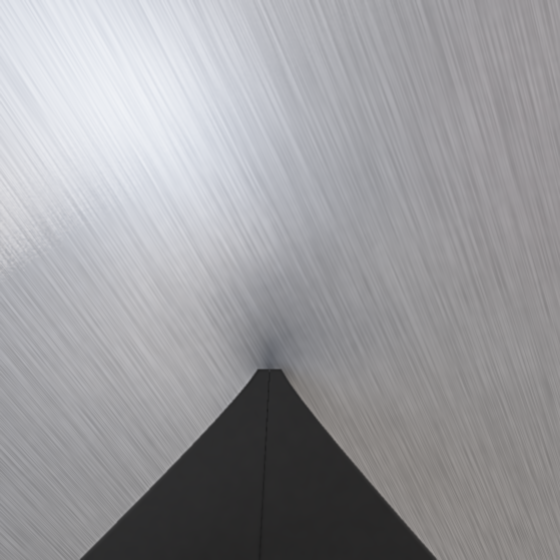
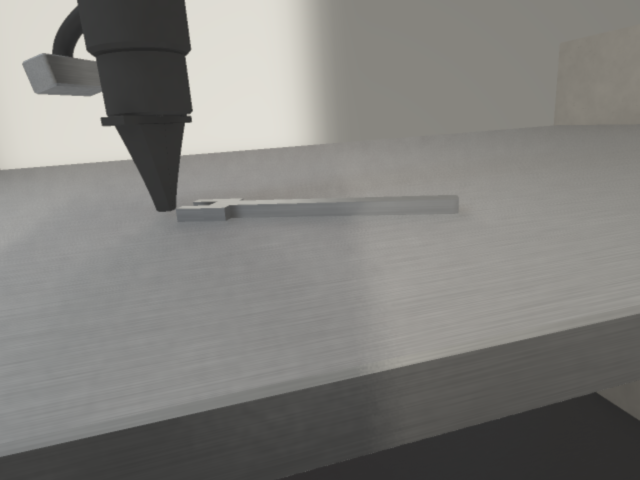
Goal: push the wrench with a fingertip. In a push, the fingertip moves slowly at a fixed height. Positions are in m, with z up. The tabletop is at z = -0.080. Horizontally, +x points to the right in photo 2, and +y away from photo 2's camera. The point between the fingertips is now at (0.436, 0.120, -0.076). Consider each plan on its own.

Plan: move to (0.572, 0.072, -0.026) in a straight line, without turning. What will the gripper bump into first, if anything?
Nothing

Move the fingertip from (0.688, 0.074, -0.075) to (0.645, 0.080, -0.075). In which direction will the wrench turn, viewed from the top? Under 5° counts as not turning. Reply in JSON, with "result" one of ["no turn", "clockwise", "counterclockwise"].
{"result": "no turn"}

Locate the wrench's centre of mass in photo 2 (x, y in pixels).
(301, 207)
